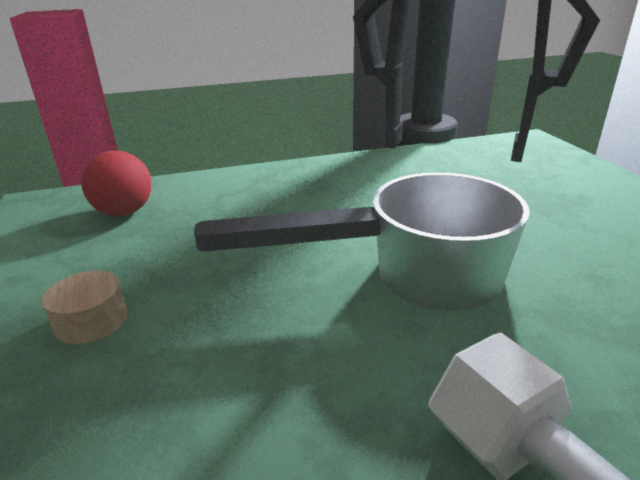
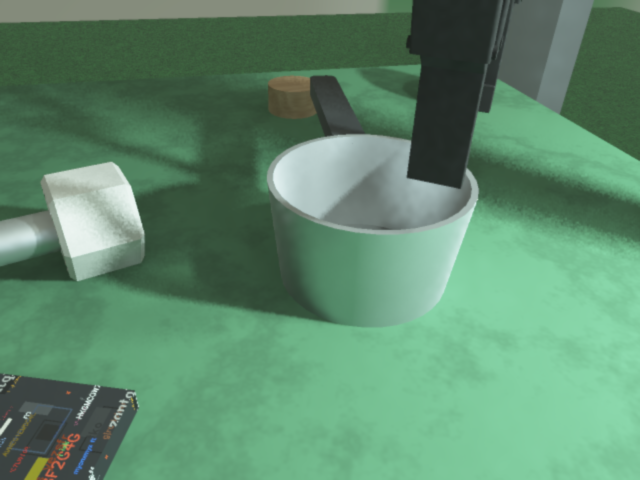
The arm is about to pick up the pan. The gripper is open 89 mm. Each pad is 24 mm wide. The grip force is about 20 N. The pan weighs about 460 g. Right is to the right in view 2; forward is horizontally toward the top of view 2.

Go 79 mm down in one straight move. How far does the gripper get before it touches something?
About 28 mm
